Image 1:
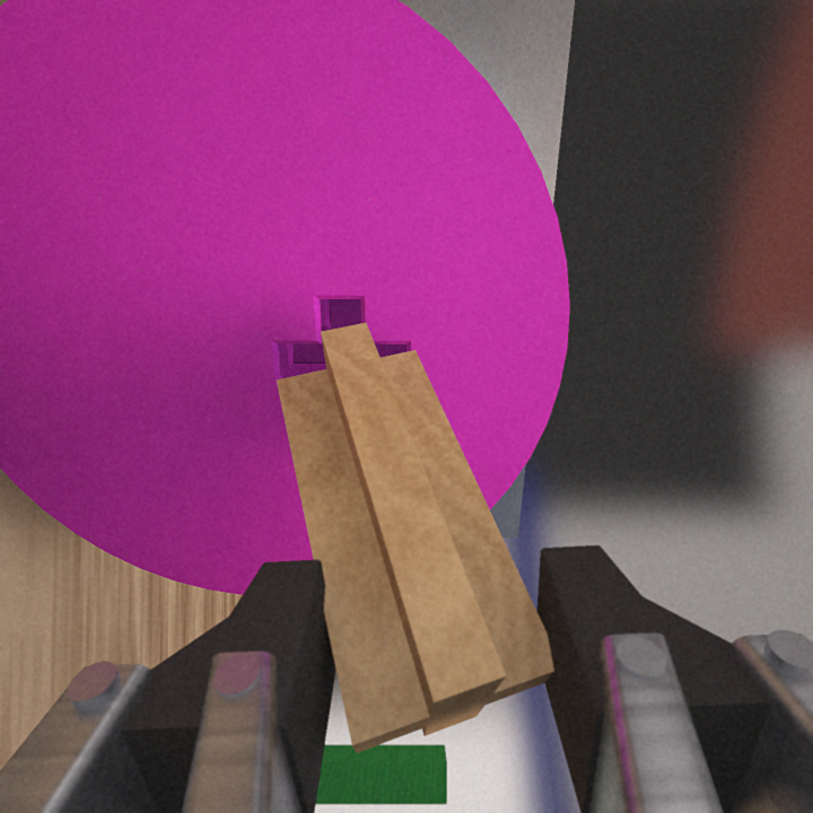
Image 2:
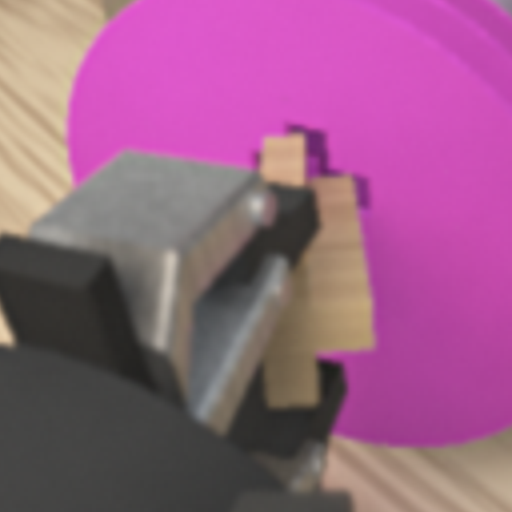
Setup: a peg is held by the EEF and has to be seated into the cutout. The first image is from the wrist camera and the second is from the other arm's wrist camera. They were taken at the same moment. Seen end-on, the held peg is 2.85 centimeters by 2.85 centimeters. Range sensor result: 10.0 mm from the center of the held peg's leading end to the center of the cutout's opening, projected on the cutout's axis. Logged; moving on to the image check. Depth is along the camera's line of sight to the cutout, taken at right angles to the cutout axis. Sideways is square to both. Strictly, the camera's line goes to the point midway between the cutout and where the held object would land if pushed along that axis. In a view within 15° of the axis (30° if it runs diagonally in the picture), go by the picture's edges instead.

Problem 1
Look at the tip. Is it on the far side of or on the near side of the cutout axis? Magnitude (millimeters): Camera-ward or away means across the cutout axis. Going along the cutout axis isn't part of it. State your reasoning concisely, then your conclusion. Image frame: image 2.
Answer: Image 2: tip at (288, 198), cutout at (309, 182)
Image 1: tip at (349, 379), cutout at (342, 364)
Let g be the gap along the axis, d the offset away from image 2's camera, and s the offset to the right in image 2
s ≈ -1.5 mm
In image 2 it looks 5.6 mm out along the axis: 0.72 g + 0.7 d = 5.6
In image 1 it looks 2.4 mm across the axis (right is positive): -0.98 d - 0.19 s = 2.4
Solving: g = 9.9 mm, d = -2.2 mm
Answer: Near side, 2.2 mm

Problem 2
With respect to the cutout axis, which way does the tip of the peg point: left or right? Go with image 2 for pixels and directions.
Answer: Left

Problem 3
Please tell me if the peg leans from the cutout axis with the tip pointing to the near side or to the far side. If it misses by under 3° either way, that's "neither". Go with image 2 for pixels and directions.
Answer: Far side

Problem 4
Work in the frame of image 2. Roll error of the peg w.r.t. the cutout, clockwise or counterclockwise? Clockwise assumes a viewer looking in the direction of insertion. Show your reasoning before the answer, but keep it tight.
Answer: Across its tip, its midline runs from (225, 202) to (353, 194)
Matched to the cutout, that would run from (224, 198) to (353, 198)
So it's rolled about 4° counterclockwise
Answer: Counterclockwise
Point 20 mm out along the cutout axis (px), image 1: (329, 397)
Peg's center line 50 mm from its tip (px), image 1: (428, 619)
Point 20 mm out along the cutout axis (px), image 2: (268, 235)
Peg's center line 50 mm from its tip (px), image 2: (286, 298)
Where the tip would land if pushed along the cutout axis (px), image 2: (308, 173)
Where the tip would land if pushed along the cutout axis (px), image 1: (354, 364)

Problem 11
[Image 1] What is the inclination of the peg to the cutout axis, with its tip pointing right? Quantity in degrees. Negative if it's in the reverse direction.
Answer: -26

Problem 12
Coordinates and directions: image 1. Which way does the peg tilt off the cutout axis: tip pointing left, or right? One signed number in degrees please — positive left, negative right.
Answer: 26
